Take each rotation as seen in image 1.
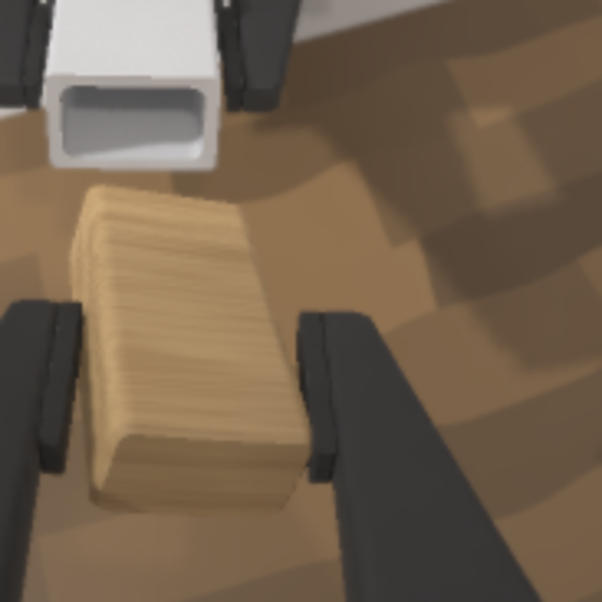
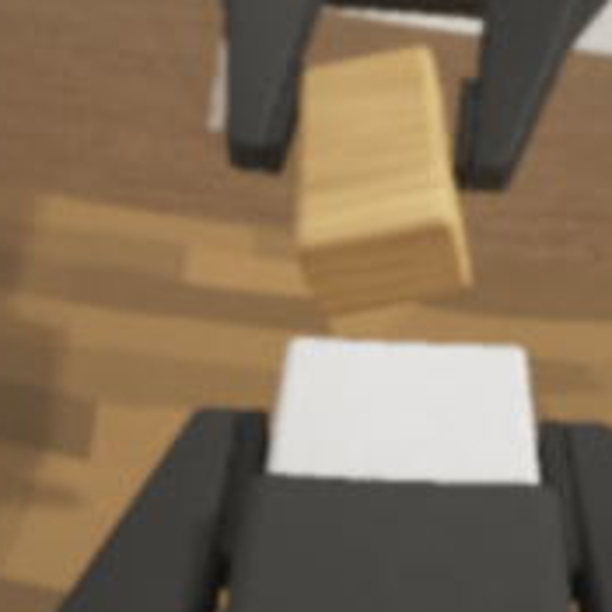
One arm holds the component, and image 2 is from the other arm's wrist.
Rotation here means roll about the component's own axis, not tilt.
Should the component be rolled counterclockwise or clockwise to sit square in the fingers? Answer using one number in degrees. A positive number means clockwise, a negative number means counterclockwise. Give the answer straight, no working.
-14
